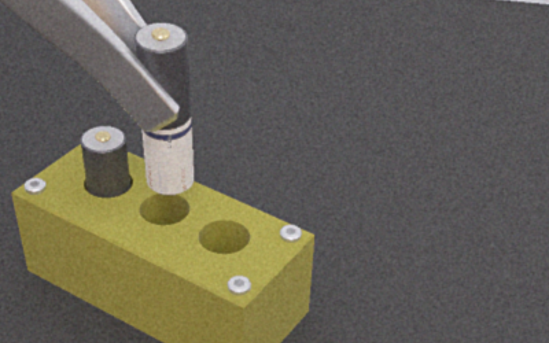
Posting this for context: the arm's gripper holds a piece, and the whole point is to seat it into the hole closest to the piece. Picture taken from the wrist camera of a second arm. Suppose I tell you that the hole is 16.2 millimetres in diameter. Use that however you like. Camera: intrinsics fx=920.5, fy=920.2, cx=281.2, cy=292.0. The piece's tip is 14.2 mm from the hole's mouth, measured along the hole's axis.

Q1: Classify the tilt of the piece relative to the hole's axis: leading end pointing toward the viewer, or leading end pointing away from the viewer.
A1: away

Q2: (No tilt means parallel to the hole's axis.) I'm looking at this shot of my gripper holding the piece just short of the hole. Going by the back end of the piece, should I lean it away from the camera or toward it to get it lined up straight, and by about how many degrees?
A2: Away from the camera, 3°

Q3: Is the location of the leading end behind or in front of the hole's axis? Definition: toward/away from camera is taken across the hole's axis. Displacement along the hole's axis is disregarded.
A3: in front

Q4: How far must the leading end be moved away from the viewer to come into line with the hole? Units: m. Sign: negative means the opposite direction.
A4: 0.003

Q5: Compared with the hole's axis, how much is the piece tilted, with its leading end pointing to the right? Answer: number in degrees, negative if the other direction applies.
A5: 0

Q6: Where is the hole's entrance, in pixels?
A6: [164, 208]

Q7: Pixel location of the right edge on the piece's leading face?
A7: [193, 178]

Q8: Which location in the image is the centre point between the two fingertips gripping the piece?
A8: [169, 106]

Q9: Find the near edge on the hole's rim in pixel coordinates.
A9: [165, 225]

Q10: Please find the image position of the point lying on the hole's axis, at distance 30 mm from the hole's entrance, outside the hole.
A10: [159, 130]

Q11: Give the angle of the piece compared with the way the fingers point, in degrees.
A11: 36

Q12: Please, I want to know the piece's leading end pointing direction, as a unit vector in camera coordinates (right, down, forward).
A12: [-0.04, 0.67, 0.74]

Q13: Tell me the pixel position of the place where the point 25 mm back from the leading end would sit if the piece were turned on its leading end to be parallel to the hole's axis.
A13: [166, 110]

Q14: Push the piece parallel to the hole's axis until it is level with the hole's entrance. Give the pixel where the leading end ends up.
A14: [172, 215]
